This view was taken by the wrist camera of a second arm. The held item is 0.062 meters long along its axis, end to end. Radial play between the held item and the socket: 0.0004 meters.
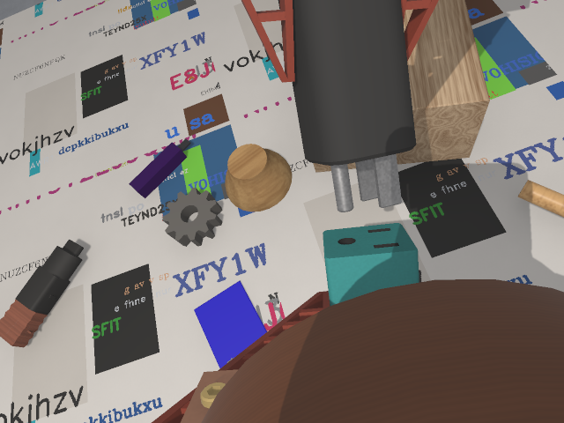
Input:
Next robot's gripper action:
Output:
Tilt the held item's back end 3 deg to the right and 4 deg toward the viewer, pivoting on its tip. Turn it 18 deg clockwise, as seen from its back end. Move the held item 2.8 mm away from the viewer. Then slide it straight in.
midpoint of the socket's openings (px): (365, 239)
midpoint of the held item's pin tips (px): (364, 206)
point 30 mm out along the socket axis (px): (357, 143)
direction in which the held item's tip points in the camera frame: [0.18, 0.96, 0.21]
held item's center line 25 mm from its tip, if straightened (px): (357, 120)
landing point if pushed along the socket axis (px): (367, 242)
